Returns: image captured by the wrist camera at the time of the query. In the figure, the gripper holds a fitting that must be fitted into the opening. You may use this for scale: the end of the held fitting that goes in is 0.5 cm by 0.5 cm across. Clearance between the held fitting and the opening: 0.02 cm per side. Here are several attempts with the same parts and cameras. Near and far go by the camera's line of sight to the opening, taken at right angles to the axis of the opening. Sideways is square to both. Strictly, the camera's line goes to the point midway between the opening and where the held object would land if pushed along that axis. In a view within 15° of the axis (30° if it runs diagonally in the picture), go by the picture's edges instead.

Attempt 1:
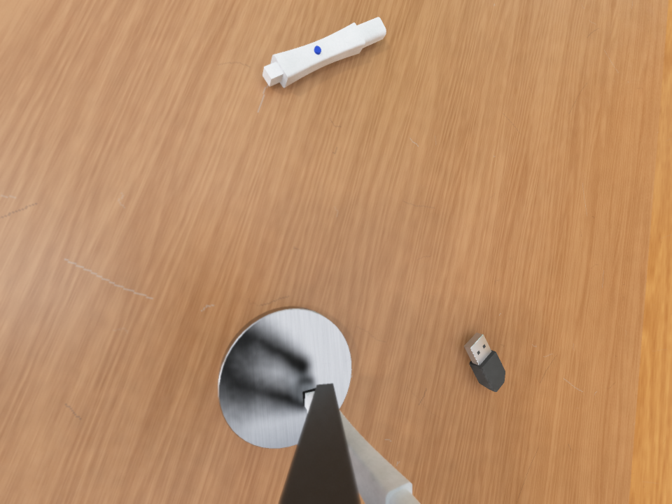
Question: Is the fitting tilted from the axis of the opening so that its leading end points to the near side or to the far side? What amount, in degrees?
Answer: 4° to the near side
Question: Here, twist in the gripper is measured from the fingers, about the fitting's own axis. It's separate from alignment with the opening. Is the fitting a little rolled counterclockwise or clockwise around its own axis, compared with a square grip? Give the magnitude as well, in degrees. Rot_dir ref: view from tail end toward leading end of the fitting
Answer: 6° clockwise
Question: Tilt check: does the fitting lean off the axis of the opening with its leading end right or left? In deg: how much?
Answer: 2° left
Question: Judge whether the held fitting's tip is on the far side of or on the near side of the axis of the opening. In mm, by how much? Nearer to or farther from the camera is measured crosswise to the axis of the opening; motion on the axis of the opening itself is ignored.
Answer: 0.0 mm
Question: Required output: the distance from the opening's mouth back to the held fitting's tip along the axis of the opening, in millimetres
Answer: 0.9

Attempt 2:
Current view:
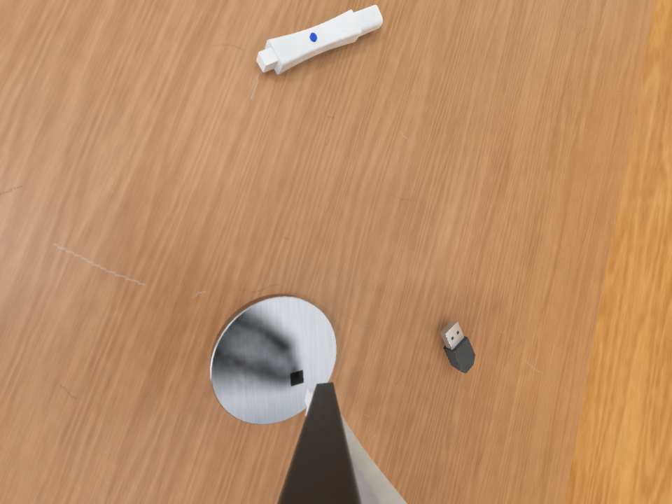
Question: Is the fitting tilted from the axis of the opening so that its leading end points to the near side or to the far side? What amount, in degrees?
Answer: 3° to the near side
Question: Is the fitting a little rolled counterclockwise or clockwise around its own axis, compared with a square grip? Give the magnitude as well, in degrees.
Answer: 15° clockwise
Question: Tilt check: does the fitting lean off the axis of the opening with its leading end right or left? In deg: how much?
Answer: 3° right
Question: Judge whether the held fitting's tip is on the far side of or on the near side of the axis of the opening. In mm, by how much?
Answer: 3.1 mm to the far side
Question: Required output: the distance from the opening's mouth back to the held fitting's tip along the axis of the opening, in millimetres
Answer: 10.4

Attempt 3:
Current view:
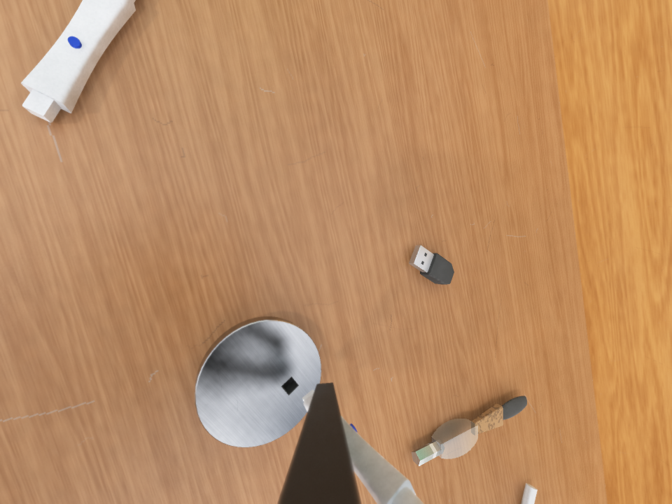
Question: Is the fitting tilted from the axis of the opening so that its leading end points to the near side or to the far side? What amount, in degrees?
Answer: 1° to the near side
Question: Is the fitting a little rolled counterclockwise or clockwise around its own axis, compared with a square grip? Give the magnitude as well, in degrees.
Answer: 22° counterclockwise
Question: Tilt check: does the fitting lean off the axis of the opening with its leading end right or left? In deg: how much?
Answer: 2° left
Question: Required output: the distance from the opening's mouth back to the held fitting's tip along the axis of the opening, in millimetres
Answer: 15.6

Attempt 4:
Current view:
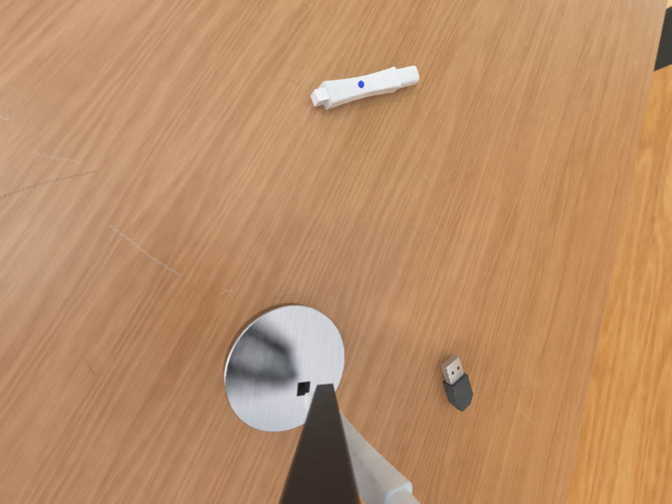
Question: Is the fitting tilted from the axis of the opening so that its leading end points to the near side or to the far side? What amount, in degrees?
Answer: 0°
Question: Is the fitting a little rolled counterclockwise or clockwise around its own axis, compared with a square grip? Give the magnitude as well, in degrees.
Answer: 5° clockwise
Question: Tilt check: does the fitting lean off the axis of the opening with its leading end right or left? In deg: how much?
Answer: 0°
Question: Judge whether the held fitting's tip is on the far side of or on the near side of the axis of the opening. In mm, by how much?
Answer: 1.8 mm to the near side
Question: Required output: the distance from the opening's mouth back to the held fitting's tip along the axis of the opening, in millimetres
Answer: 10.9

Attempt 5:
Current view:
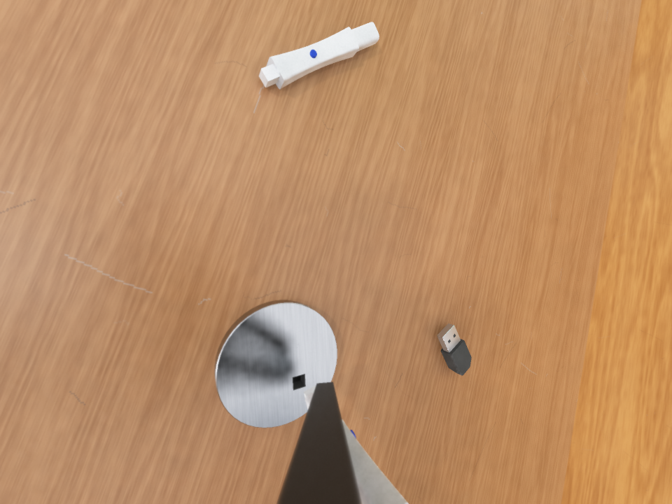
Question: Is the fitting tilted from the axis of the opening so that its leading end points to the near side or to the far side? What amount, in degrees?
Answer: 5° to the near side
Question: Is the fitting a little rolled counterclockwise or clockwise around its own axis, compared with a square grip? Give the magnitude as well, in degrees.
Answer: 12° counterclockwise
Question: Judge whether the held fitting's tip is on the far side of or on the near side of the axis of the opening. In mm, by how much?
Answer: 0.9 mm to the near side
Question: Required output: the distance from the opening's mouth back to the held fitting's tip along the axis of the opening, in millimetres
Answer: 13.0

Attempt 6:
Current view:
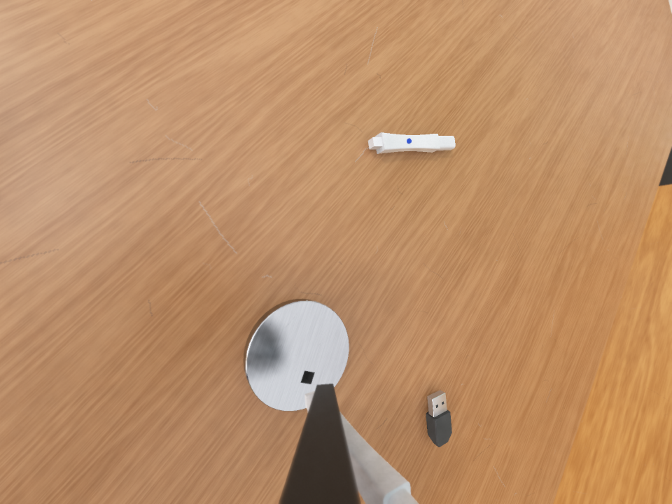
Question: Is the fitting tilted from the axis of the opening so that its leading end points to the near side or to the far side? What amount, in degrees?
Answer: 0°
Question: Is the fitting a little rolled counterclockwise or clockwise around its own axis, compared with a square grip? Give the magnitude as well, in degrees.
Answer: 0°
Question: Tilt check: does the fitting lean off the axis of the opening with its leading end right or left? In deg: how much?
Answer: 0°
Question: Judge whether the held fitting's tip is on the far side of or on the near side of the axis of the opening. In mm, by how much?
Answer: 7.1 mm to the near side
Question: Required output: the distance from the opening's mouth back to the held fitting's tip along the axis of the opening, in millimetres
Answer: 23.3

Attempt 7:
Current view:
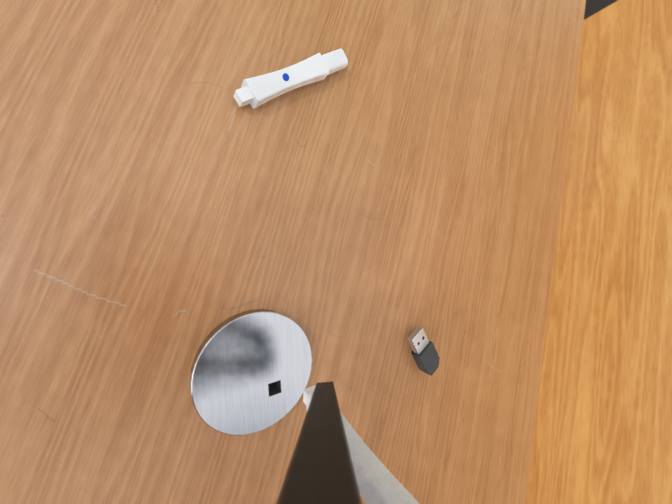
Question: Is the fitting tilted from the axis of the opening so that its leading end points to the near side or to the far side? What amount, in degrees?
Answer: 8° to the near side
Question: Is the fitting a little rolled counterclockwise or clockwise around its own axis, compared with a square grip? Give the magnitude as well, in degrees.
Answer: 0°
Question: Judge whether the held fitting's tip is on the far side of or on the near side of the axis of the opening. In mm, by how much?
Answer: 1.6 mm to the near side
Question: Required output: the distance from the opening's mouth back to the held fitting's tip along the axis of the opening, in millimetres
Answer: 22.7

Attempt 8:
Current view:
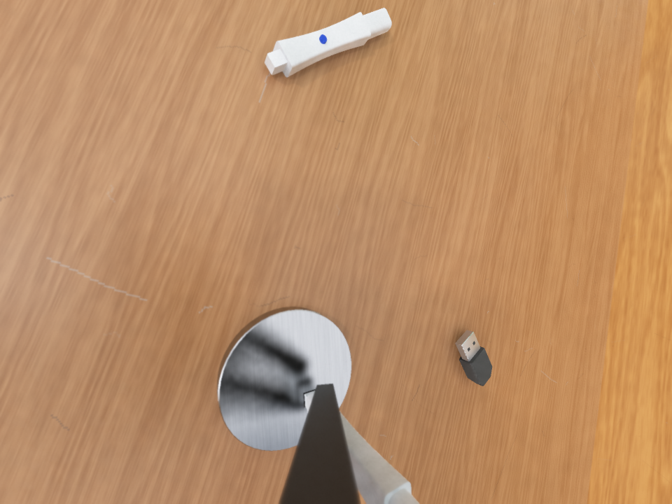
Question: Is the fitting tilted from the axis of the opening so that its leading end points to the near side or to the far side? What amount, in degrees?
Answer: 0°
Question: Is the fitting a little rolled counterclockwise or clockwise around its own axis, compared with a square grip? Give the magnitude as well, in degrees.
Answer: 0°
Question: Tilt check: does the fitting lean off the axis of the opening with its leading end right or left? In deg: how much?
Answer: 0°
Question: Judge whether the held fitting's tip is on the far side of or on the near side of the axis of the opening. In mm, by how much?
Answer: 0.0 mm
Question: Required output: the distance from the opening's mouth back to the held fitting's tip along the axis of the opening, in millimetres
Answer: 0.1
